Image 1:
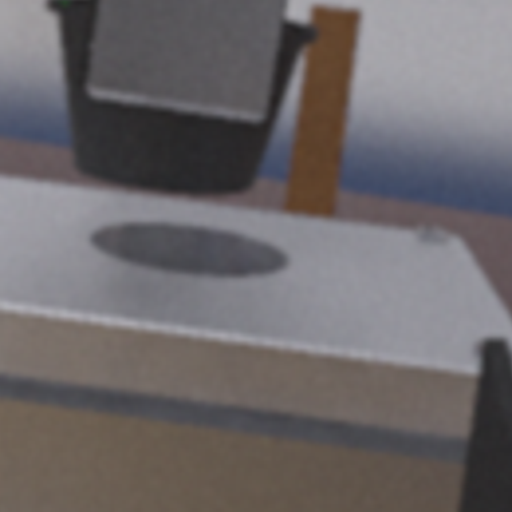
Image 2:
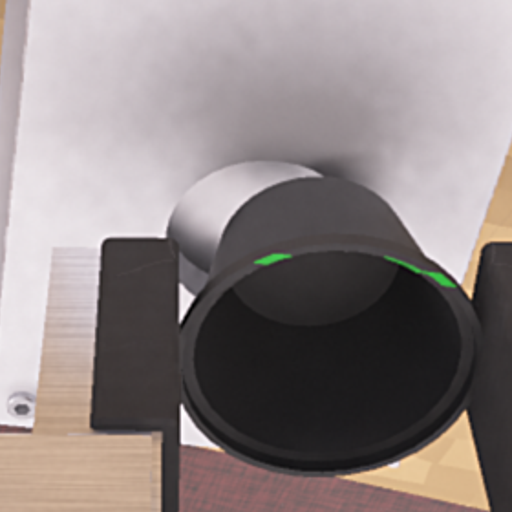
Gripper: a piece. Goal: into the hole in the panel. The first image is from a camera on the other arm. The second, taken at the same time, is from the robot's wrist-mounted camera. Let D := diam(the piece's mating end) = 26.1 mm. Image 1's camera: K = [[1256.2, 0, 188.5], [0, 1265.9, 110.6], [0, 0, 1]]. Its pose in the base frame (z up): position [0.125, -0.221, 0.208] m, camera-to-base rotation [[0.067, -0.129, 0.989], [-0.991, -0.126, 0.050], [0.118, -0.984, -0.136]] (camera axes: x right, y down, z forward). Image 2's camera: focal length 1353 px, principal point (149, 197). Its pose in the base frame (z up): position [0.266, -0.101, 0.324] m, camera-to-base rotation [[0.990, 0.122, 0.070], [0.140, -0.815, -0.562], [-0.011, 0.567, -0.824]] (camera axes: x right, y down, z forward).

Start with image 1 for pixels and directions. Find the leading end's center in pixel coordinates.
(164, 174)

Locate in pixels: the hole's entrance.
(189, 247)

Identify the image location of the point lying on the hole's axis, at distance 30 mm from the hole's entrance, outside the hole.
(215, 33)

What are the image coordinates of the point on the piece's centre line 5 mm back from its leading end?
(168, 140)

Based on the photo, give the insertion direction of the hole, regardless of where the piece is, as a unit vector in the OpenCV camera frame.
[-0.12, 0.98, 0.14]

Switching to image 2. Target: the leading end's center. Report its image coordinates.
(311, 254)

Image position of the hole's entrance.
(261, 241)

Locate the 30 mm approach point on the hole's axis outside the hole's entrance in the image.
(275, 381)

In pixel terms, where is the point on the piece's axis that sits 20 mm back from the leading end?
(325, 349)

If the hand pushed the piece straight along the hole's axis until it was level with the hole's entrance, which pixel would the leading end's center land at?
(306, 218)

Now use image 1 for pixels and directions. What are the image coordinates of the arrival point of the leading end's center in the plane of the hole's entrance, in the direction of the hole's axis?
(157, 233)

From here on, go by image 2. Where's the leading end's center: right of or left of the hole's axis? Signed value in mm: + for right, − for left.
6.8

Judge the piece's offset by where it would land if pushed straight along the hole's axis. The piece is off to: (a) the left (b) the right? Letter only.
b

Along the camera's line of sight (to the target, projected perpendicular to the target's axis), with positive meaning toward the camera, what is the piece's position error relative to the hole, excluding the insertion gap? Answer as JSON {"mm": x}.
{"mm": 3.3}

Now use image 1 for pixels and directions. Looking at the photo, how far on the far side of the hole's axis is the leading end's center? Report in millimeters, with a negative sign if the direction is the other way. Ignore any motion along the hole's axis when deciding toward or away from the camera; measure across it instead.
5.8

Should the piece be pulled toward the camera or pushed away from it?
pulled
